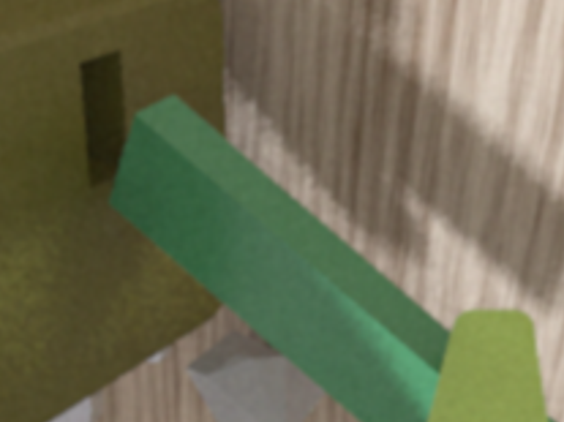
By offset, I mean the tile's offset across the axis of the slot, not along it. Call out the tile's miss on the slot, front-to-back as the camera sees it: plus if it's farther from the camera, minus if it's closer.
+2.2 mm
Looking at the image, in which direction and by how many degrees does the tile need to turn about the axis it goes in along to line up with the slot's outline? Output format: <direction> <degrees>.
clockwise 5
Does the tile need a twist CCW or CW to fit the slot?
It needs a 5° twist CW.
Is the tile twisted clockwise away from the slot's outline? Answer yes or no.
No
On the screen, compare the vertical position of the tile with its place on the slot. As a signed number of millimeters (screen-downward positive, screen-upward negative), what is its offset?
+2.1 mm
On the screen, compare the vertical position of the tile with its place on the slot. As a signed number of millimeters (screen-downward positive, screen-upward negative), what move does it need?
-2.1 mm
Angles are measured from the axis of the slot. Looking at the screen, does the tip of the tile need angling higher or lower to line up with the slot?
Lower
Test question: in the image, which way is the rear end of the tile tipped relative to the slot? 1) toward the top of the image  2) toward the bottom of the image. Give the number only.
2
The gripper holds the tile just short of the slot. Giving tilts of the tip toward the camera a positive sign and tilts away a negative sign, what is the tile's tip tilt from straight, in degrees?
+14°
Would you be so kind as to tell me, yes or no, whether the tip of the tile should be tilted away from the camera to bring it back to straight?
Yes
